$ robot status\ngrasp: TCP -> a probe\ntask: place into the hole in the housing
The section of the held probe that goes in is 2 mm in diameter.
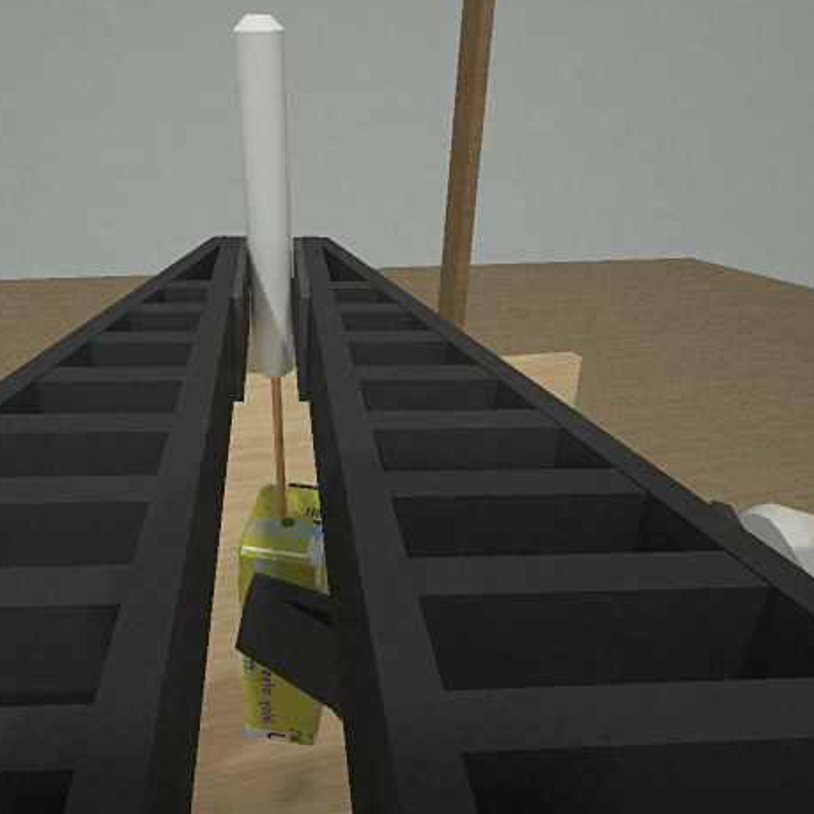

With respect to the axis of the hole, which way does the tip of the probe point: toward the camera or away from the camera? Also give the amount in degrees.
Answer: 3° away

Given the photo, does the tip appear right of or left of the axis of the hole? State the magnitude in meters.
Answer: 0.001 m left

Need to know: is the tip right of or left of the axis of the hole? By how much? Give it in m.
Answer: 0.001 m left

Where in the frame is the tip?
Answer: (282, 519)

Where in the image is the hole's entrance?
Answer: (287, 521)

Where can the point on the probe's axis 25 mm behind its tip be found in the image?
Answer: (278, 427)

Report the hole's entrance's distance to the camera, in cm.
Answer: 15.0 cm

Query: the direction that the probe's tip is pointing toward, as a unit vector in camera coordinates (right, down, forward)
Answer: [0.02, 0.88, 0.47]

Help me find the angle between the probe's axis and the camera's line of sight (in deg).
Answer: 46

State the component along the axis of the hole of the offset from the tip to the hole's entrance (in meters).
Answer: 0.000

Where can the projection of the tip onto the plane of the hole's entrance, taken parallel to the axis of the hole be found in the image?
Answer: (282, 520)

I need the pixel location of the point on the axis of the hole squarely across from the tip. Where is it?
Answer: (287, 521)
